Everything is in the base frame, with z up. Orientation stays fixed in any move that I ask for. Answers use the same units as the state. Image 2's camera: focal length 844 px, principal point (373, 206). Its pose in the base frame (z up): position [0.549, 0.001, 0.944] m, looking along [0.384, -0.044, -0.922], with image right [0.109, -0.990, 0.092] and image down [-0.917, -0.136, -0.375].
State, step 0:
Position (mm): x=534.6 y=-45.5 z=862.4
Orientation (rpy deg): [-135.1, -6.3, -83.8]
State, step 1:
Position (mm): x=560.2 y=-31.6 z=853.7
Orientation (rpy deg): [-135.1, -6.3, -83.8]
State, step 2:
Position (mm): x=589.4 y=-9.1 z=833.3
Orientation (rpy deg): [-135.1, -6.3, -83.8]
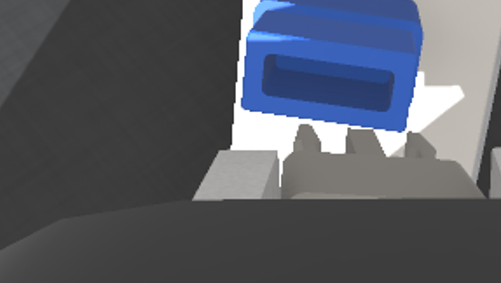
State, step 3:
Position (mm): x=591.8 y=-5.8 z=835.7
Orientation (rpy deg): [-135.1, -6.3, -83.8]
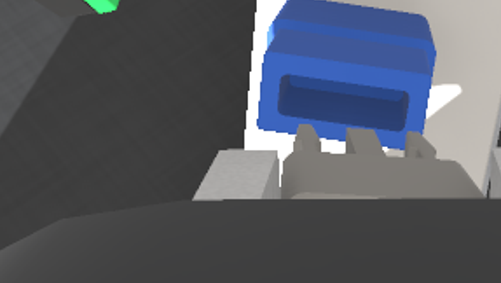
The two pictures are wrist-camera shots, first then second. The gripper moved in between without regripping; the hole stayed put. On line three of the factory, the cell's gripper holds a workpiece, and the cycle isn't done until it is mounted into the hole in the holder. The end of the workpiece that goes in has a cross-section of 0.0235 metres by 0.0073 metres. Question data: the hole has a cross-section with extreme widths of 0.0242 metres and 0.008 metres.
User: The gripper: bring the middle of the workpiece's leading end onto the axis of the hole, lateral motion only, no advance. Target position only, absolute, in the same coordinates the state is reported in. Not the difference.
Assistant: x=594.7 y=-2.1 z=838.6

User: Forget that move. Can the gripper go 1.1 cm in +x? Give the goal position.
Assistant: x=602.8 y=-5.8 z=835.7

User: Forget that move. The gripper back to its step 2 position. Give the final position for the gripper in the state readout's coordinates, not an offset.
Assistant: x=589.4 y=-9.1 z=833.3
